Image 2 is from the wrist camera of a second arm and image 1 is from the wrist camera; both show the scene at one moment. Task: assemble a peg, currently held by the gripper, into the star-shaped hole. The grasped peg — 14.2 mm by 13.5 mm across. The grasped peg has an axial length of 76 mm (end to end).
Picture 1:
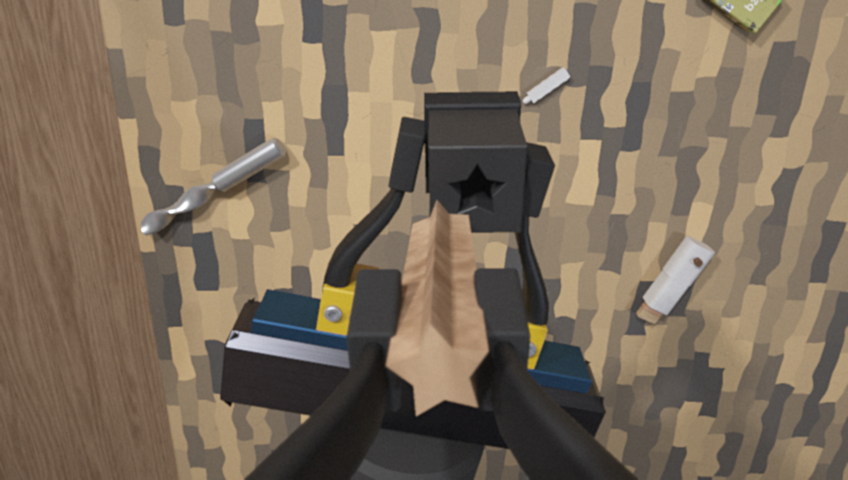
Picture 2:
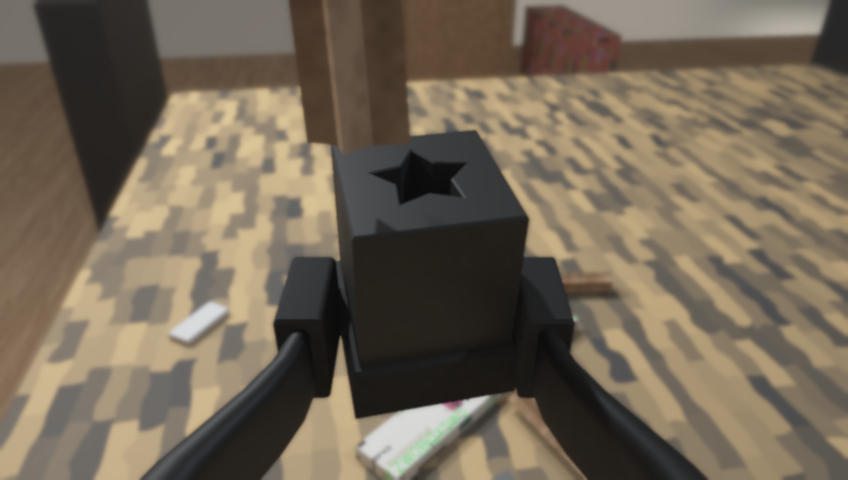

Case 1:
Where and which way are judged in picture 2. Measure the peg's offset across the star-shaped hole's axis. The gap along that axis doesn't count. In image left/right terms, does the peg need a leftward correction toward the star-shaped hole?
No

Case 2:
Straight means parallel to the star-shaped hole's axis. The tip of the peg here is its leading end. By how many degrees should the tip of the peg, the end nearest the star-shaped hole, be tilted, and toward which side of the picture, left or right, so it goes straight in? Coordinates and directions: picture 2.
4° to the left

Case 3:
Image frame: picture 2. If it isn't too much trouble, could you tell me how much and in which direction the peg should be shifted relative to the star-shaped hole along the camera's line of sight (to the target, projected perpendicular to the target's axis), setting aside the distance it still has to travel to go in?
6.5 mm away from the camera

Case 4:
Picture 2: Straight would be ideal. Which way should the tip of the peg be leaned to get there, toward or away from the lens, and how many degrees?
Away from the lens, 15°

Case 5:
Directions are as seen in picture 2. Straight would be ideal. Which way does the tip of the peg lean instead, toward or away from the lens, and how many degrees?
Toward the lens, 15°
